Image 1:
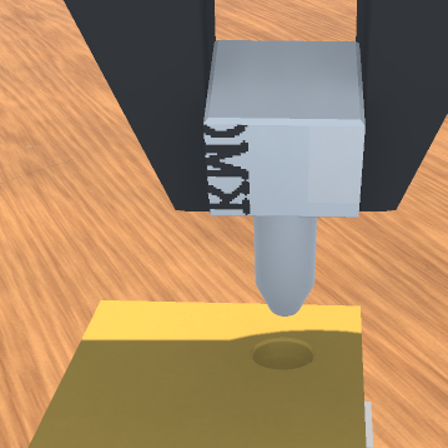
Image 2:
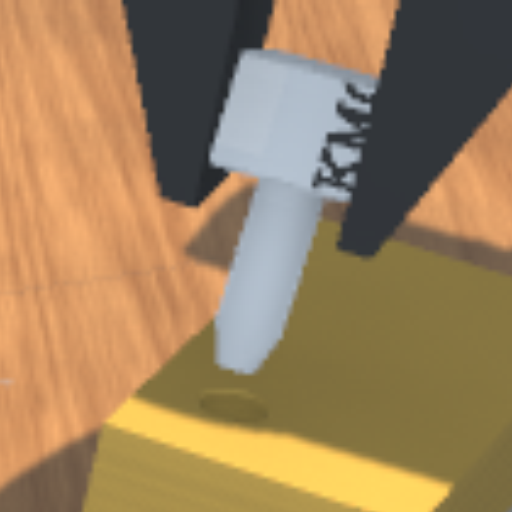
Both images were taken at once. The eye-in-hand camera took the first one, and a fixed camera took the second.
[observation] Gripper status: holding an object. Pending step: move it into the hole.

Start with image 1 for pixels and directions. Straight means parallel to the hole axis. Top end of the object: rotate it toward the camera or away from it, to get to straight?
Away
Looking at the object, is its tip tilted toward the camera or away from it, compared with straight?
away
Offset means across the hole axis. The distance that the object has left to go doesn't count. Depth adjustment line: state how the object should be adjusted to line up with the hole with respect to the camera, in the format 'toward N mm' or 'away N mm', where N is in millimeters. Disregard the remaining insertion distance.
toward 3 mm
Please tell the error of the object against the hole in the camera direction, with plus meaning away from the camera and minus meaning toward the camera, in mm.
+3 mm
